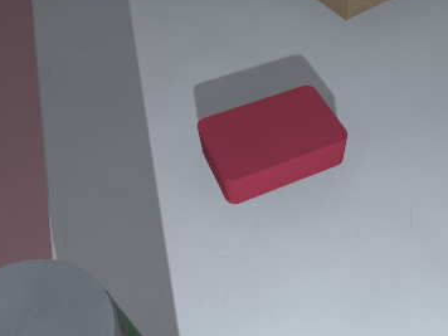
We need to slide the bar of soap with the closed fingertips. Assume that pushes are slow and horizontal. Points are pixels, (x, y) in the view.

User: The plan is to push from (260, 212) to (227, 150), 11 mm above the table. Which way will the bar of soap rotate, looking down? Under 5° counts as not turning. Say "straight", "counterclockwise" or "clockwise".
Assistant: clockwise
